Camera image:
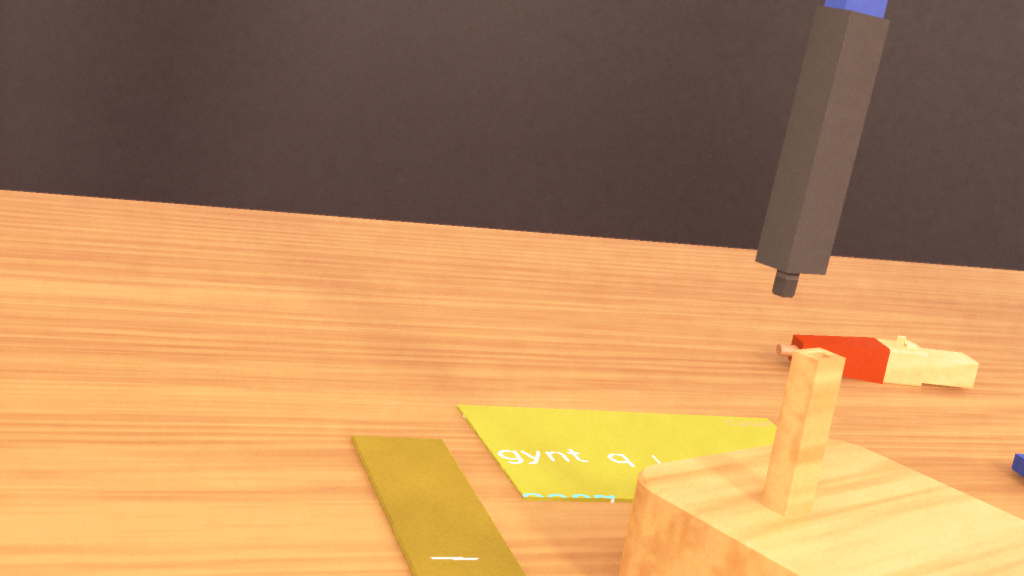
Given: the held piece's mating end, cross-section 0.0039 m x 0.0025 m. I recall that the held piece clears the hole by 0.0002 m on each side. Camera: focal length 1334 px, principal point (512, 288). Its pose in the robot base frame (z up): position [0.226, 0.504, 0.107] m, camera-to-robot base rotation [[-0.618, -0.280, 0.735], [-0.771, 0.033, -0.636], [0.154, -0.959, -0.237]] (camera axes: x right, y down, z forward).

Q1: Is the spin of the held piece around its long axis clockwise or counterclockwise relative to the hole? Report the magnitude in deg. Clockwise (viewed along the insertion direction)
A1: Clockwise, 2 degrees
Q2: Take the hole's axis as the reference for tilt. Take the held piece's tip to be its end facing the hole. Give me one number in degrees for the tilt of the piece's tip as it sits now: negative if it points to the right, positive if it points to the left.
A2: +2°
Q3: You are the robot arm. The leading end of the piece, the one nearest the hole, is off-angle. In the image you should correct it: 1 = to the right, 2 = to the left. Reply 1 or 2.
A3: 1
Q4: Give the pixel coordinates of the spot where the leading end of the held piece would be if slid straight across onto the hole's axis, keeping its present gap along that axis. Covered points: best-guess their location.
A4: (829, 311)
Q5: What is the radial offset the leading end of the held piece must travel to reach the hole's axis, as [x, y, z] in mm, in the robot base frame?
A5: [-9.2, -0.8, 0.0]
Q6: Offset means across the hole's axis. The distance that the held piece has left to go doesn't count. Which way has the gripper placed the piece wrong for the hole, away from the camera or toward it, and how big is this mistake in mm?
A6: Away from the camera, 5 mm.
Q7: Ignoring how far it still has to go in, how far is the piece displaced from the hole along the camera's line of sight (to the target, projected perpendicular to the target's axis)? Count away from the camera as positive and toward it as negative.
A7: +5 mm
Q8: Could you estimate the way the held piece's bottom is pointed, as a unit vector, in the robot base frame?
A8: [0.00, 0.06, -1.00]
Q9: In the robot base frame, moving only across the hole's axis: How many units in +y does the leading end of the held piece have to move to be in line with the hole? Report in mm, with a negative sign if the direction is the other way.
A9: -1
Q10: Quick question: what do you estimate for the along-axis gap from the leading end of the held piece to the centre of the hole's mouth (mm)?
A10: 7 mm
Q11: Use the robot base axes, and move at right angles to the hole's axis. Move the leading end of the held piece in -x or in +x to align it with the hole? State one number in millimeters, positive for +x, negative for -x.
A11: -9
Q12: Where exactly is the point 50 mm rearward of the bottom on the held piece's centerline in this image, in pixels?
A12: (856, 1)
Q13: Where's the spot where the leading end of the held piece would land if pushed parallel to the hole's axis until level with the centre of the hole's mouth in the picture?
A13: (774, 337)
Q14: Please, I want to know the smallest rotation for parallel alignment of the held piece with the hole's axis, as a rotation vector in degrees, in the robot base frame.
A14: [-3, 0, 0]
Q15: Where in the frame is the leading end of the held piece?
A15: (783, 295)
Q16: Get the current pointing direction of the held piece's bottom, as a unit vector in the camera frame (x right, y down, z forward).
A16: [-0.20, 0.96, 0.20]
